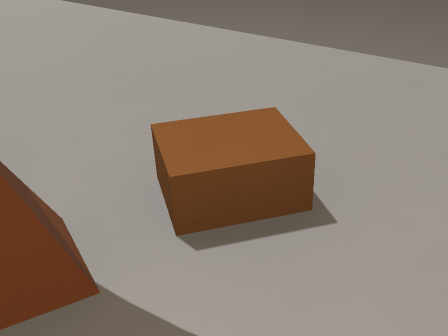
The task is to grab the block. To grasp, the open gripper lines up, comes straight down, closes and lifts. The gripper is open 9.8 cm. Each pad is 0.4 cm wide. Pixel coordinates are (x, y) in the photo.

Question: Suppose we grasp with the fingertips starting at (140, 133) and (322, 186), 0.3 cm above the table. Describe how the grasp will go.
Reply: It slips out as the fingers close.
